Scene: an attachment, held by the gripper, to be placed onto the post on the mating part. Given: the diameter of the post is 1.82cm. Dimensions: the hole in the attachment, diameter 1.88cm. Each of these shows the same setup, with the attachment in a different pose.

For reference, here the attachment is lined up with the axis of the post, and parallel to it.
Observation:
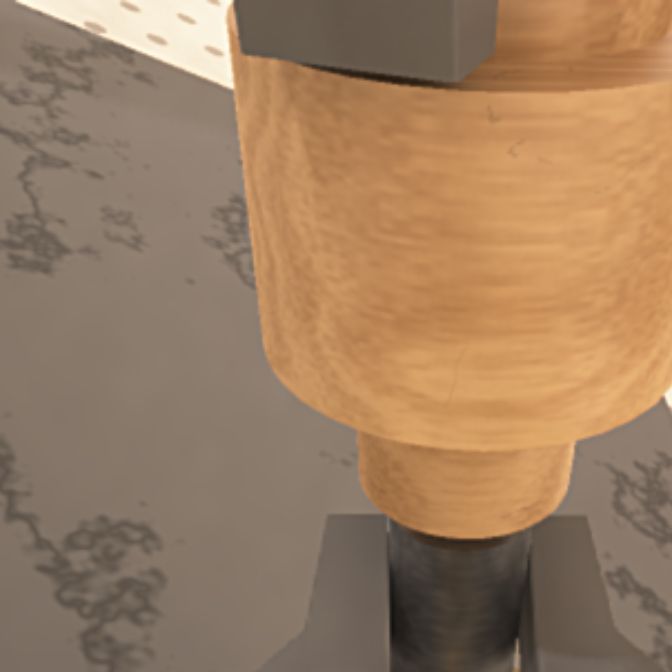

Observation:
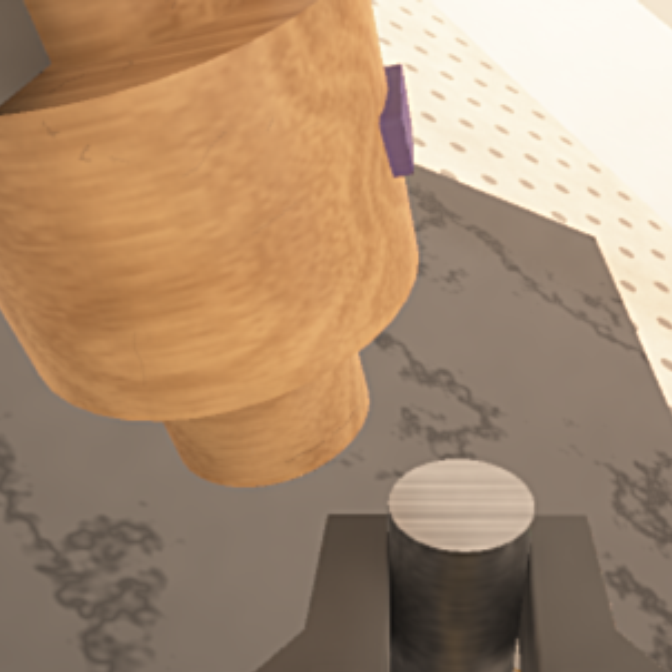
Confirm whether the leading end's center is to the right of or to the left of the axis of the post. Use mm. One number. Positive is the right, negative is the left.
-23.4

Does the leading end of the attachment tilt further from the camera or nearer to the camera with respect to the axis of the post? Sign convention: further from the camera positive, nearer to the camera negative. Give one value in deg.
5.8

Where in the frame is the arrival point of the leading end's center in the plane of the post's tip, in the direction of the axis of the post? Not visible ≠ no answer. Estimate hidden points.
[276, 454]

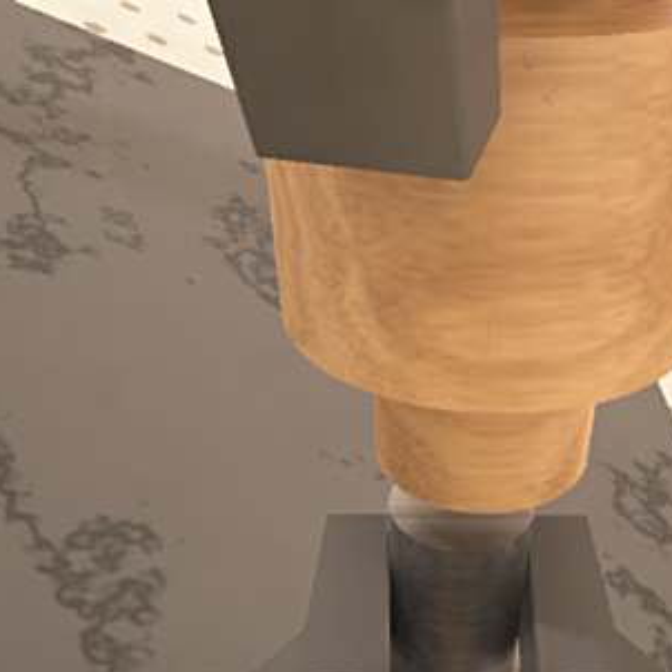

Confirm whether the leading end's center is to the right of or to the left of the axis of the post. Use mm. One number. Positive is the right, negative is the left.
1.9

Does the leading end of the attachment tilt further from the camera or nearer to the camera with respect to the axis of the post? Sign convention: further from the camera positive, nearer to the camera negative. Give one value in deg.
-1.6

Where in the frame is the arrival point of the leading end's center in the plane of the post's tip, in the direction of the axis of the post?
[477, 495]

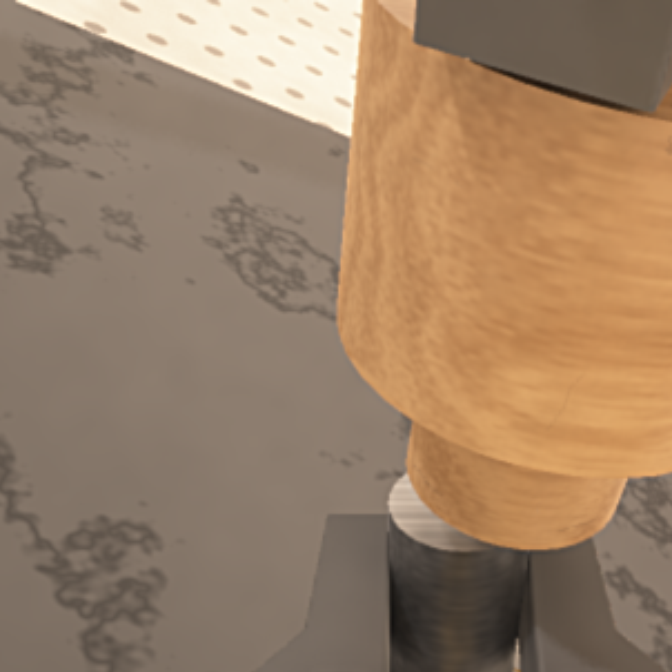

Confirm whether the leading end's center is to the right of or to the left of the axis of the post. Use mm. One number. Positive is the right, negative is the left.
5.8

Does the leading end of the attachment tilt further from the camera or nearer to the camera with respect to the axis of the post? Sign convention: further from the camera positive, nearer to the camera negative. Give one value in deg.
2.5

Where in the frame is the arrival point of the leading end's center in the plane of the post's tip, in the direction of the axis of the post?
[507, 515]
